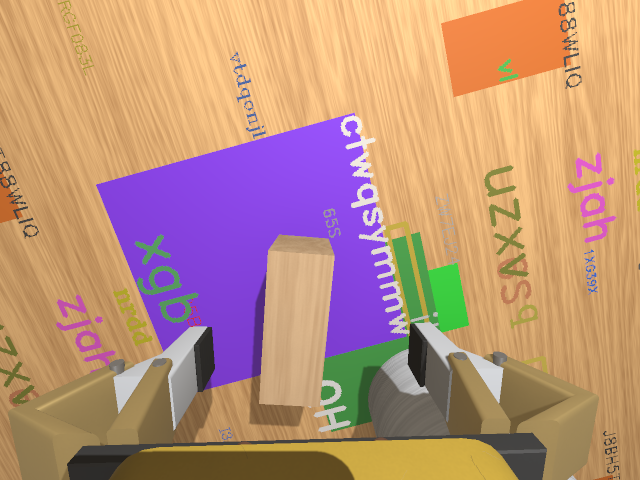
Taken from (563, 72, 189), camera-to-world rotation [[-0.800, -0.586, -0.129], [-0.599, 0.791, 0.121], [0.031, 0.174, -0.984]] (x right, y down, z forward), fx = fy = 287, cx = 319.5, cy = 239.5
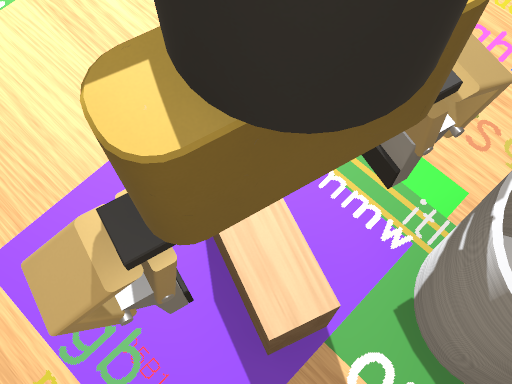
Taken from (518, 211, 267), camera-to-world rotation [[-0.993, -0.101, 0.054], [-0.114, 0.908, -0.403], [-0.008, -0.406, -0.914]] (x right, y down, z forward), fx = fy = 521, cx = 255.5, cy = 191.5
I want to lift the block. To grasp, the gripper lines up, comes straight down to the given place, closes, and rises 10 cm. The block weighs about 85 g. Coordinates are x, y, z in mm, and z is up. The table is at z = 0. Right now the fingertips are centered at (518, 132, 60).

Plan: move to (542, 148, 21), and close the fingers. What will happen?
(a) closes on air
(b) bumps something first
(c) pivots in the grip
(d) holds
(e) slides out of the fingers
d

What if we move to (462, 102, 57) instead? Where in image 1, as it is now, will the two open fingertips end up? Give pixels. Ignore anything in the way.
(341, 359) and (526, 355)

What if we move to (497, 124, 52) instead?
(261, 348) and (443, 344)

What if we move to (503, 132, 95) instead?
(214, 419) and (467, 413)

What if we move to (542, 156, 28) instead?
(174, 325) and (334, 322)

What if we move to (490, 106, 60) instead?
(292, 338) and (484, 334)

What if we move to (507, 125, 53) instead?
(244, 340) and (429, 337)

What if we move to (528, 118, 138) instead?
(80, 476) and (536, 461)
